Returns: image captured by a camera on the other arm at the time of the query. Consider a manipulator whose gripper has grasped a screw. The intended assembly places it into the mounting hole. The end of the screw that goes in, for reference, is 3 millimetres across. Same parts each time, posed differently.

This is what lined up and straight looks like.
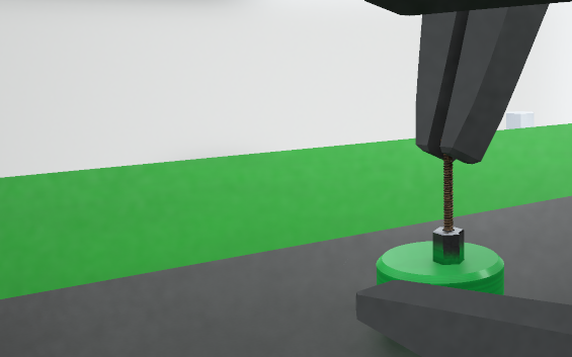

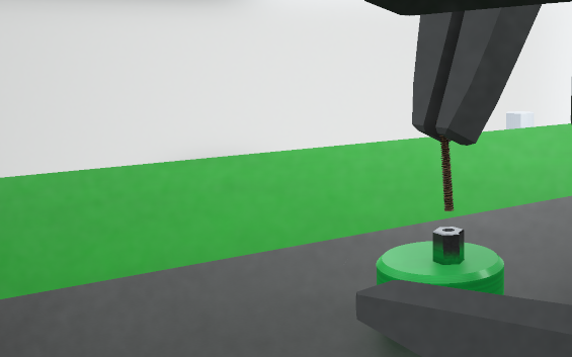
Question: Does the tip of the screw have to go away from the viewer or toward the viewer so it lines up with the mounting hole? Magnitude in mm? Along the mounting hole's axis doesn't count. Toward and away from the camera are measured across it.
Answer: Toward, 1.5 mm

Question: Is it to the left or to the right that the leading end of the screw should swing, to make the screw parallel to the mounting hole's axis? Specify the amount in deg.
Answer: Left, 3.2 degrees

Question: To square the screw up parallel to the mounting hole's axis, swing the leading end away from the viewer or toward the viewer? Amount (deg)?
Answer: Away, 2.6 degrees

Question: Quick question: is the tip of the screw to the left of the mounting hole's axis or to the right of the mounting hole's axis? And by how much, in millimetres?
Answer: Right, 0.2 mm
